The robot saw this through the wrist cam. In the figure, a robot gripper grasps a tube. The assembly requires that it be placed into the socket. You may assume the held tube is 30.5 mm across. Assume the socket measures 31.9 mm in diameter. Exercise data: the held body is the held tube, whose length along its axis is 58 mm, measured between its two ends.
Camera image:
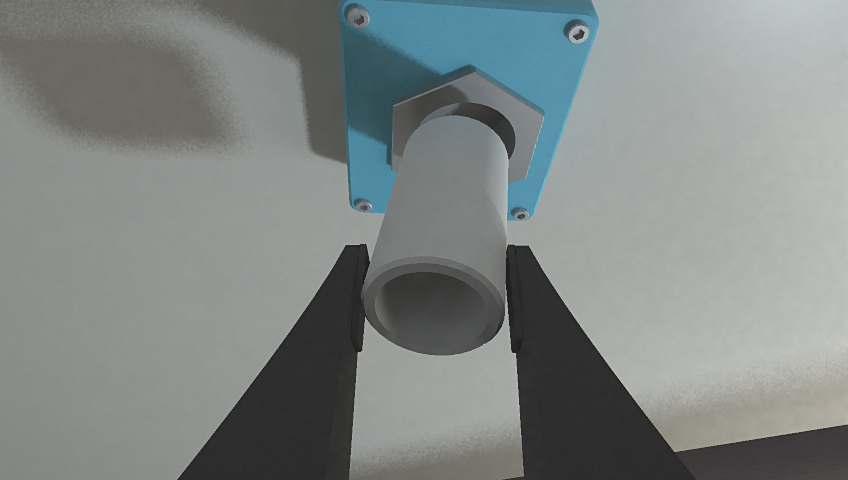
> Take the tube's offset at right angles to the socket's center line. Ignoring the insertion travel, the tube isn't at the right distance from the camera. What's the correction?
Move it farther from the camera.
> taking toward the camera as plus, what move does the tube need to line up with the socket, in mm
-4.2 mm
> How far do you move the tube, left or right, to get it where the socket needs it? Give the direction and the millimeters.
2.9 mm right
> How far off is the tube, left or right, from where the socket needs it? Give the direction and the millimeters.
2.9 mm left
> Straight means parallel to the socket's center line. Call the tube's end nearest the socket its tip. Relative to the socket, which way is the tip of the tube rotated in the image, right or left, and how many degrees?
Right, 6 degrees
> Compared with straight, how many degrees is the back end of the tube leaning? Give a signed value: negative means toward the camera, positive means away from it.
-10°
